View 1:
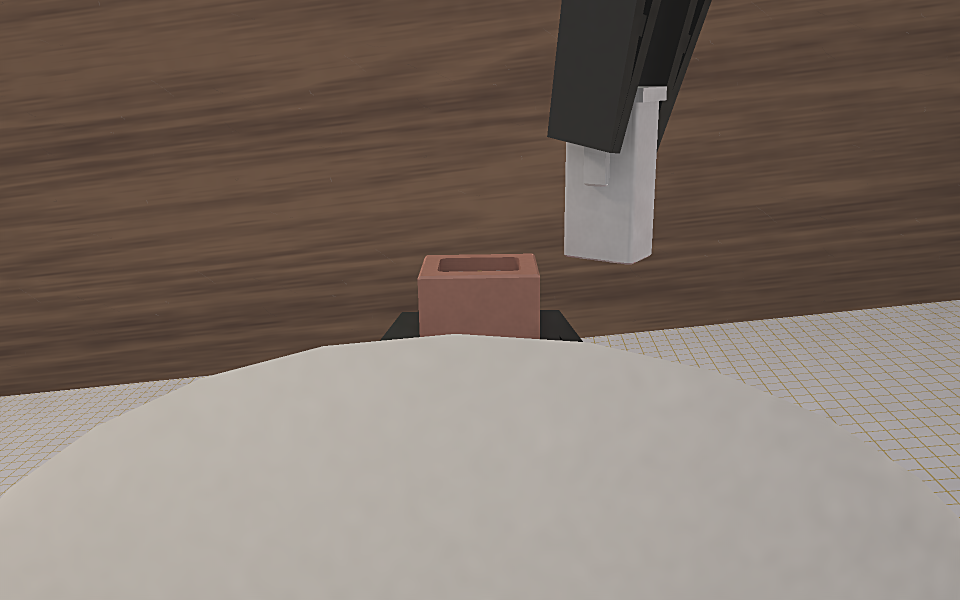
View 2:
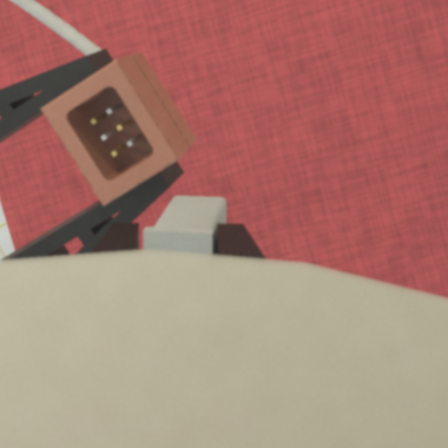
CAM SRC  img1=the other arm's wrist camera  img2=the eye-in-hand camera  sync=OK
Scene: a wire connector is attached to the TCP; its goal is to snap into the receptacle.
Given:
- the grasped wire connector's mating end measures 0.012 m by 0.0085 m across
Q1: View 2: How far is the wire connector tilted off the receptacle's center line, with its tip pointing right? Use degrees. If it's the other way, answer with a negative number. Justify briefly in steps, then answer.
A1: Tip at [199, 233]
10 mm back along its center line: [191, 249]
If it were straight, that would be at [191, 249]
The difference has a component of 0.4 px right
At about 6.77 px/mm, that's 0.4 / 6.77 = 0.1 mm
Its tail end leans asin(0.1 / 10) = 1° that way, so its tip points left
Answer: -1
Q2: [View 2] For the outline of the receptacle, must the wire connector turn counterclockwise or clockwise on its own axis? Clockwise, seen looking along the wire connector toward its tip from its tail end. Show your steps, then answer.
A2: Across its tip, its midline runs from [172, 232] to [226, 234]
Matched to the receptacle, that would run from [176, 246] to [221, 219]
So it's rolled about 33° clockwise
Answer: counterclockwise
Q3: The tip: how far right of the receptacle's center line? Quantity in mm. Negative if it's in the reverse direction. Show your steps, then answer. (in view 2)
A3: Tip at [199, 233], receptacle at [109, 133]
Gap along the axis ≈ 0.2 mm
Pushed straight in, it lands at [199, 233]
Its miss has a component of 88.8 px right
Scale that way ≈ 6.32 px/mm
Offset = 88.8 / 6.32 = 14.1 mm
Answer: 14.1
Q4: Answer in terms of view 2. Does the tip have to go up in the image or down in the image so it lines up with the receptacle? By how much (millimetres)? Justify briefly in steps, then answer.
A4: Tip at [199, 233], receptacle at [109, 133]
Gap along the axis ≈ 0.2 mm
Pushed straight in, it lands at [199, 233]
Its miss has a component of 97.1 px down in the image
Scale that way ≈ 6.28 px/mm
Offset = 97.1 / 6.28 = 15.5 mm
Answer: up, 15.5 mm
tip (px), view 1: [607, 255]
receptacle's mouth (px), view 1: [479, 264]
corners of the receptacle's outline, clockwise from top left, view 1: [440, 258], [518, 256], [520, 270], [436, 271]
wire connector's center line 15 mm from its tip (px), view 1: [610, 161]
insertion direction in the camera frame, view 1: [0.02, 0.96, 0.27]
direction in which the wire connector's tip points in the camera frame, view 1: [0.01, 0.96, 0.27]
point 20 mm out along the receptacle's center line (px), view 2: [79, 153]
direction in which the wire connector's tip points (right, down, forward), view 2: [0.12, -0.20, 0.97]
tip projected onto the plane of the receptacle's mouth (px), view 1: [607, 257]
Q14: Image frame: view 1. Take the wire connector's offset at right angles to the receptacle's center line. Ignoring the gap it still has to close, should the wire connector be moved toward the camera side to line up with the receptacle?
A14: Yes
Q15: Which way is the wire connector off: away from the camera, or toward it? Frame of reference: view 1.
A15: away
